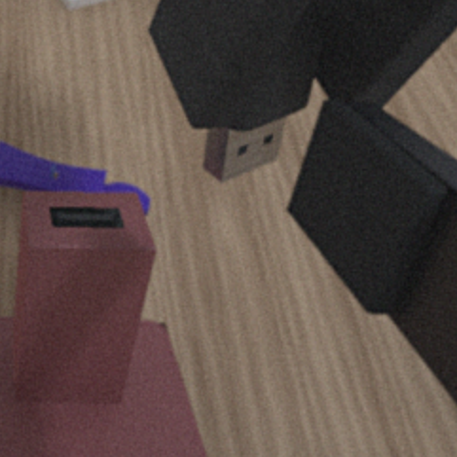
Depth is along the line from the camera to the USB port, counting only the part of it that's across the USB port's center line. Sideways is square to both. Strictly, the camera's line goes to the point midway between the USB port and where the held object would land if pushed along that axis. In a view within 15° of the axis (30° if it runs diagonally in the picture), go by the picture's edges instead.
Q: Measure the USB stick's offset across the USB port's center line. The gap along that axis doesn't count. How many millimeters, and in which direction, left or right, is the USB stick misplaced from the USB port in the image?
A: 22.1 mm, right
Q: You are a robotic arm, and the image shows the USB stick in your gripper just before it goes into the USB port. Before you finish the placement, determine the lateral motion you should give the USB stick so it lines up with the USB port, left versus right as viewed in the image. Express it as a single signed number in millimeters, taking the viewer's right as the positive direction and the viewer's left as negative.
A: -22.1 mm
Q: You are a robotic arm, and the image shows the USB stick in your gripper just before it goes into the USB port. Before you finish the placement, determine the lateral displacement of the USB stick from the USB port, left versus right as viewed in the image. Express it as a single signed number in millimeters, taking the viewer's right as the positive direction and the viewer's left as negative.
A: +22.1 mm
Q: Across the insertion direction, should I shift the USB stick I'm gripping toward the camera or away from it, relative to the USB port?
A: I should shift it toward the camera.
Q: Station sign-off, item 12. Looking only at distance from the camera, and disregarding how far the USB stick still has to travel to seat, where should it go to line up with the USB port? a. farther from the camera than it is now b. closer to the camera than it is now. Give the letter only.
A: b
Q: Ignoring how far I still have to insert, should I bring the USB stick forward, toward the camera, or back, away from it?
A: I should bring it forward.
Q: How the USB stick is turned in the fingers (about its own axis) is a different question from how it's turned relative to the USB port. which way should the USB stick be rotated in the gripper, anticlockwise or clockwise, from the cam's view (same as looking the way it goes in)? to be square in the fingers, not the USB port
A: clockwise
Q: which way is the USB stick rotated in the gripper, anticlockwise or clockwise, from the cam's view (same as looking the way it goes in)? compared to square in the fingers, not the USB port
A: anticlockwise
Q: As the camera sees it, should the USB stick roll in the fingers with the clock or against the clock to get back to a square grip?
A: with the clock
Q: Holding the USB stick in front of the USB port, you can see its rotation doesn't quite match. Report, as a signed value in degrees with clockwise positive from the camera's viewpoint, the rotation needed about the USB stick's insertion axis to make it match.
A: +25 degrees
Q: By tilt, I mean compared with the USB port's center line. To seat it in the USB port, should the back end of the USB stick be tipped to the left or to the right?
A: right
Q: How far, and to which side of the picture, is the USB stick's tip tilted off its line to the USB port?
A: 5° to the right
